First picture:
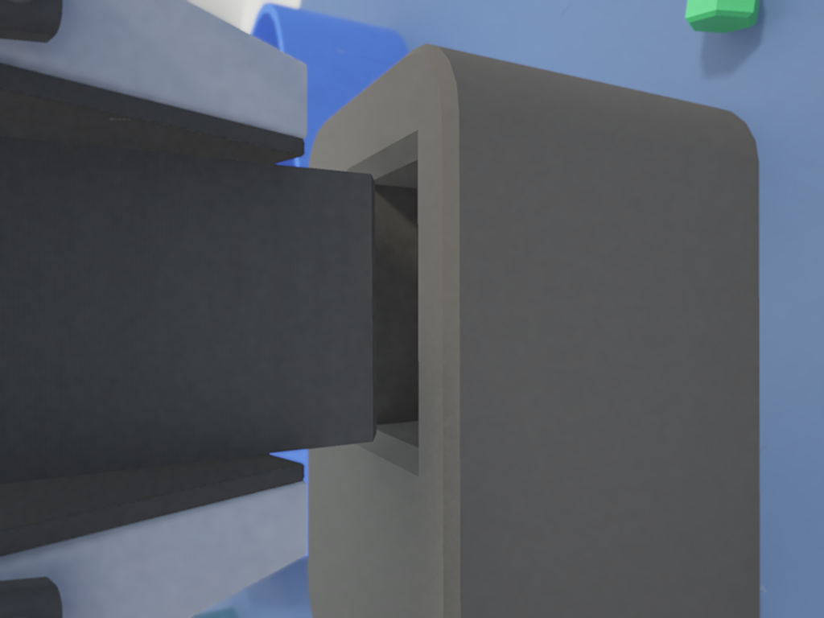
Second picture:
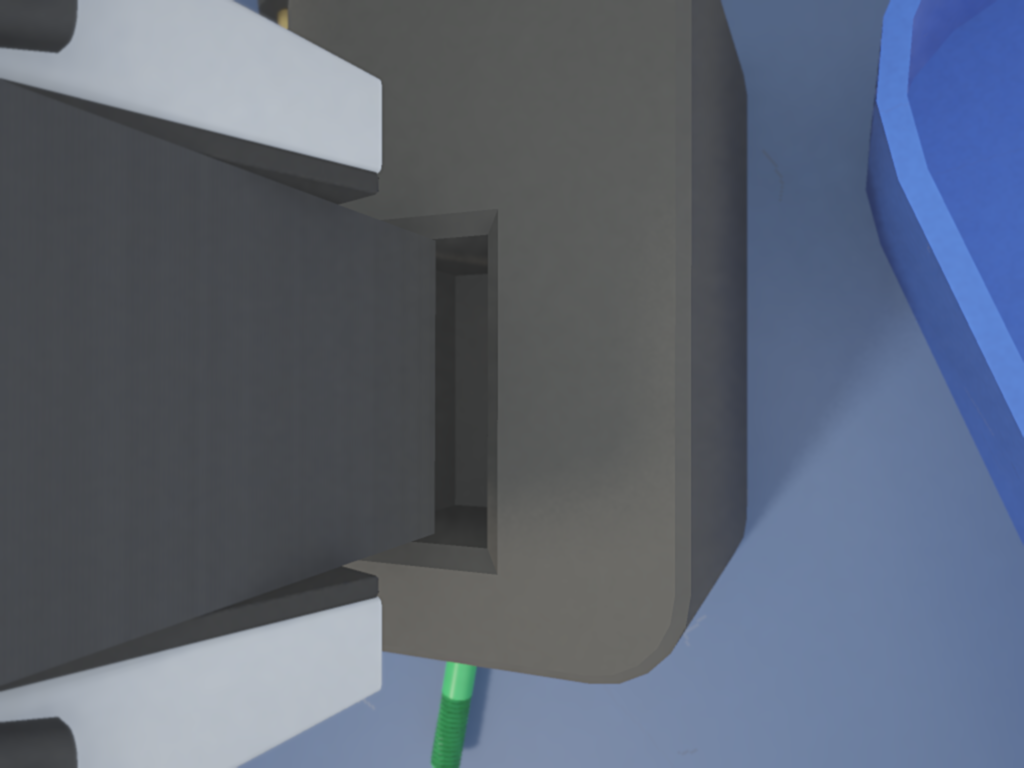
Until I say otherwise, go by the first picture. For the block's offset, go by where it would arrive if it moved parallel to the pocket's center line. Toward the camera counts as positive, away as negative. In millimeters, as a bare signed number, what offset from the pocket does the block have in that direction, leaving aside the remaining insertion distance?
1

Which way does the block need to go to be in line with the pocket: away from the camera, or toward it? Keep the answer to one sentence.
It needs to go away from the camera.

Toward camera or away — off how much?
1 mm toward the camera.
